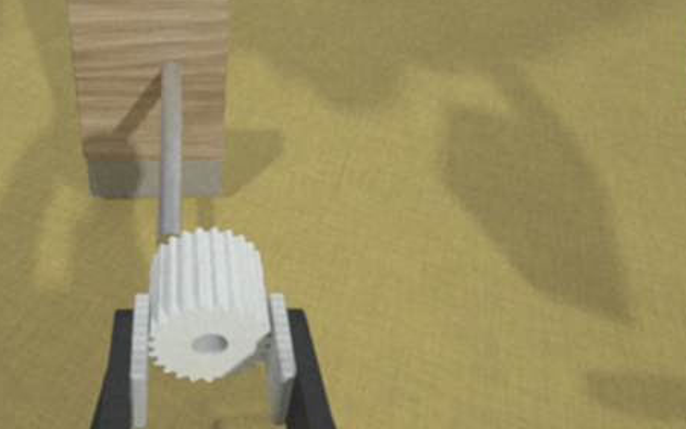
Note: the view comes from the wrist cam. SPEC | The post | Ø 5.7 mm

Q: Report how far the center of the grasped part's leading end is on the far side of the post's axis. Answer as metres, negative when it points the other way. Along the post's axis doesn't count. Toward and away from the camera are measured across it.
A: -0.0095
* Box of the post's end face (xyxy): [155, 232, 182, 251]
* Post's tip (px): (169, 242)
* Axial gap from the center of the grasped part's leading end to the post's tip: 0.0141 m
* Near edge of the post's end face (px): (168, 232)
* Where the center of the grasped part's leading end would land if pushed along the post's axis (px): (203, 209)
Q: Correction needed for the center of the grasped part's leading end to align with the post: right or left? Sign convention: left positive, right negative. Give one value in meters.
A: 0.0072
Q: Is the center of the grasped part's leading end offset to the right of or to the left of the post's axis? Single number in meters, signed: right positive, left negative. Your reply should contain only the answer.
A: 0.0072
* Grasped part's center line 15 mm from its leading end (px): (209, 343)
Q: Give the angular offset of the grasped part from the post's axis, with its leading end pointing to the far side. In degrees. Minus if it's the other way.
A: 0
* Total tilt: 0°
